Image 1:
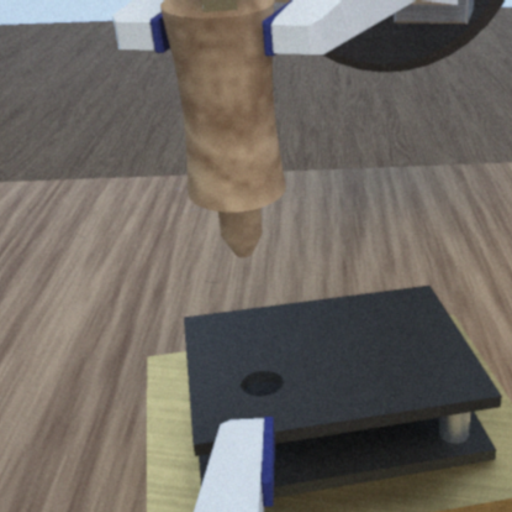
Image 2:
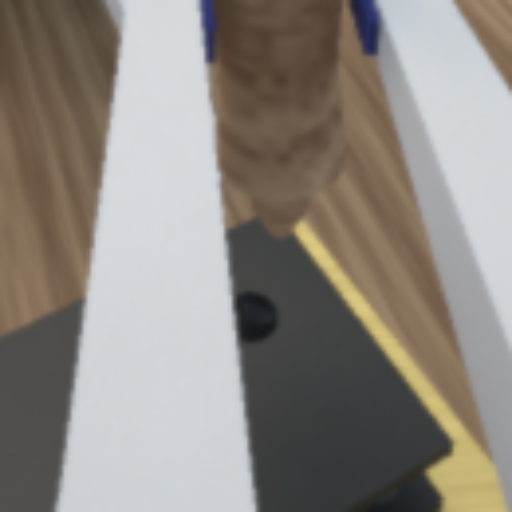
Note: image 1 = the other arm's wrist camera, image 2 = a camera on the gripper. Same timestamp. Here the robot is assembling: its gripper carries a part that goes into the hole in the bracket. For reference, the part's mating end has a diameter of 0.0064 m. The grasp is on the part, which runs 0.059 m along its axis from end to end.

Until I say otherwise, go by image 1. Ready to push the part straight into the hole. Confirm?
No. Tilt the part's upper end 5° away from the viewer, pivoting on its tip. Move the part 0.8 mm to the right and 5.2 mm toward the viewer. Then push it straight in.
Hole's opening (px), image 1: [262, 383]
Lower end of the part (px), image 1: [243, 253]
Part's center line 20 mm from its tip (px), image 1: [231, 131]
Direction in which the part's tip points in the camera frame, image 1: [0.02, 0.81, 0.59]
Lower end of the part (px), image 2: [280, 228]
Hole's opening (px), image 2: [250, 316]
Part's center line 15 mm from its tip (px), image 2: [279, 122]
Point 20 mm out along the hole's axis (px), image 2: [252, 205]
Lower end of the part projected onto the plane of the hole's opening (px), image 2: [276, 348]
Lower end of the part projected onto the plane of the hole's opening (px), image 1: [255, 365]
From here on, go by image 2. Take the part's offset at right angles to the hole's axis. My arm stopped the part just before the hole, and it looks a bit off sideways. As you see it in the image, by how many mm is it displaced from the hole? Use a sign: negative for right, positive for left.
-3.3 mm
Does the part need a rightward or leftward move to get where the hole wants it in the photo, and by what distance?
Leftward, 3.3 mm
